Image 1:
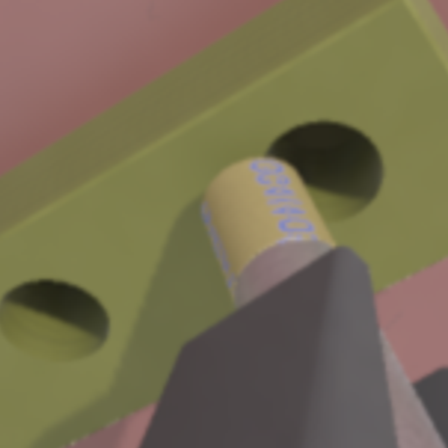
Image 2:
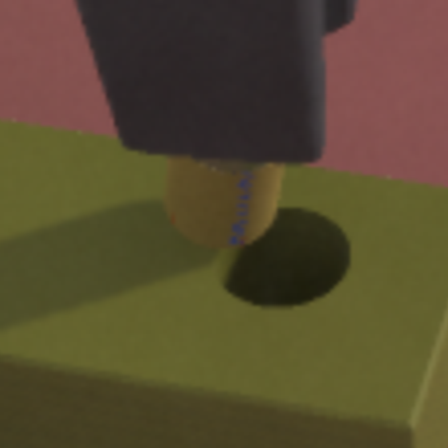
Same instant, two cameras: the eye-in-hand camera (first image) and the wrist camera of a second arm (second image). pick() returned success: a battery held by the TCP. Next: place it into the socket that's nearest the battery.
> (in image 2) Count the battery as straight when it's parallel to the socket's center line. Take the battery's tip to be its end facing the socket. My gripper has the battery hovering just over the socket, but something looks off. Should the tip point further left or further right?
Further right.

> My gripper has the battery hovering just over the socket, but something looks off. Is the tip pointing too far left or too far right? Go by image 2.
Too far left.

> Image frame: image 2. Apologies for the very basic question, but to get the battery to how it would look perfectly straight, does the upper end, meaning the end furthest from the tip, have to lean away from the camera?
Yes

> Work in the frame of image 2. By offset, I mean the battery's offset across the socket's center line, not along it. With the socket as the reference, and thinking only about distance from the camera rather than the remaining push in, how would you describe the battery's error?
Further from the camera than the target

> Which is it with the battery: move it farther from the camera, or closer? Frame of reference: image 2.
Move it closer to the camera, 5 mm.

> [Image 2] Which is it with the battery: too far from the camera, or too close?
Too far from the camera, 5 mm.

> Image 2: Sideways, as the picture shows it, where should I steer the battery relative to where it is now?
Further right

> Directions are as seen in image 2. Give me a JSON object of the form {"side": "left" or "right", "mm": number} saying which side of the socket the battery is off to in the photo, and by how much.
{"side": "left", "mm": 5}
